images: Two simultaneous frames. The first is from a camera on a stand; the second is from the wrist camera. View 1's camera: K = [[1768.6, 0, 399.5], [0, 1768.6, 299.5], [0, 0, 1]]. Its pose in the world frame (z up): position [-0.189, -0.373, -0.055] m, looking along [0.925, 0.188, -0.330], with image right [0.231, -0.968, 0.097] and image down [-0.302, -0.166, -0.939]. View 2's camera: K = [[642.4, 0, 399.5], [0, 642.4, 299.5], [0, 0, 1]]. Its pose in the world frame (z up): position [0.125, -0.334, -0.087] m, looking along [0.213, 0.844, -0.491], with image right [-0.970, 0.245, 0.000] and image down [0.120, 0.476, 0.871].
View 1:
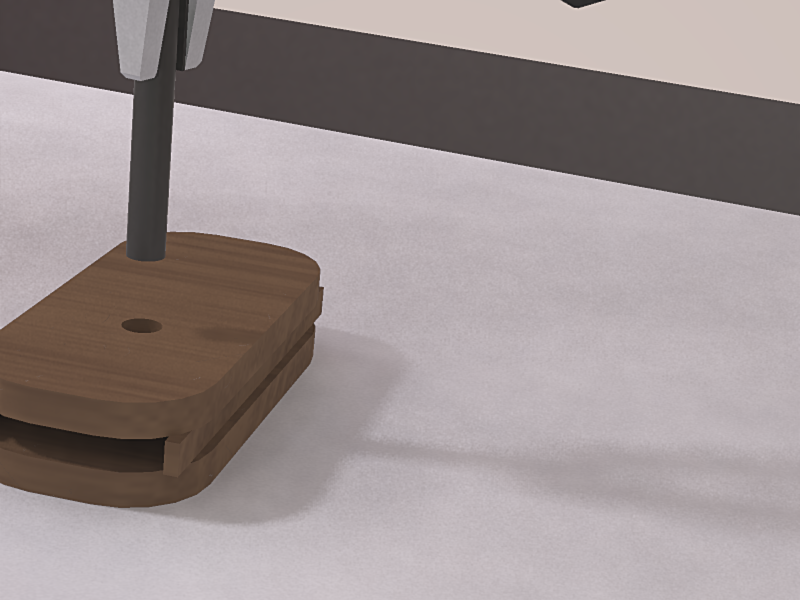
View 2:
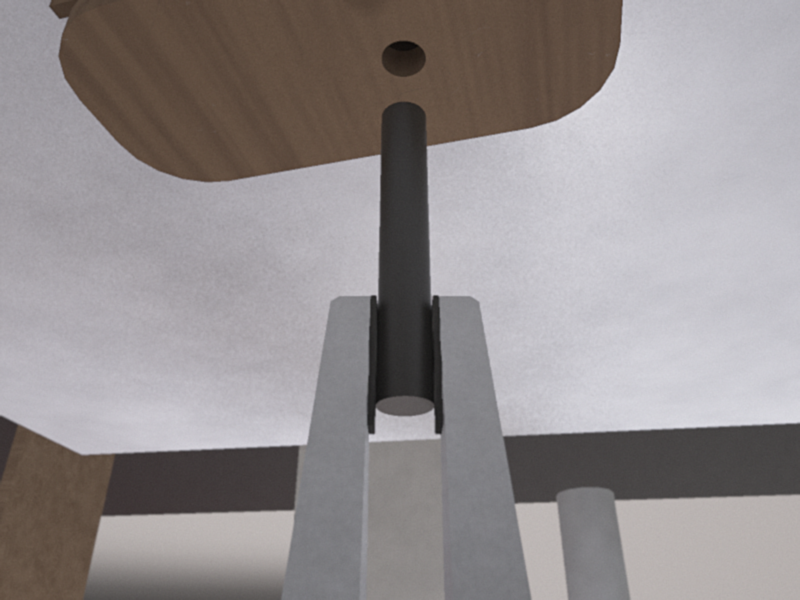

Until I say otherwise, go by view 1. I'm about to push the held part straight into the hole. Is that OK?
Yes. It's lined up and straight, so push it straight in.
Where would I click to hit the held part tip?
(145, 255)
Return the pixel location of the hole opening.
(141, 325)
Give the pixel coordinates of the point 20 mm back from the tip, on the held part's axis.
(150, 163)
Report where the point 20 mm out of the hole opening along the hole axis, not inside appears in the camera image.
(146, 236)
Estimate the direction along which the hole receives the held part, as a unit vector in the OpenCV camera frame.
[-0.10, 0.94, 0.33]
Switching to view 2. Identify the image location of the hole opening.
(403, 59)
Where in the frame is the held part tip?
(403, 118)
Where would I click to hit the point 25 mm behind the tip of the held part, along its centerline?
(404, 229)
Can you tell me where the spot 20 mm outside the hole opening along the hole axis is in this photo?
(403, 135)
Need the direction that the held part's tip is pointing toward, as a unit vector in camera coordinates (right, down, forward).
[0.00, -0.87, 0.49]
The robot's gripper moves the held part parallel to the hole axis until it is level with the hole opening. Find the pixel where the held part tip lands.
(403, 59)
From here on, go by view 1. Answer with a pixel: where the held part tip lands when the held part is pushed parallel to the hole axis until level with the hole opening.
(141, 325)
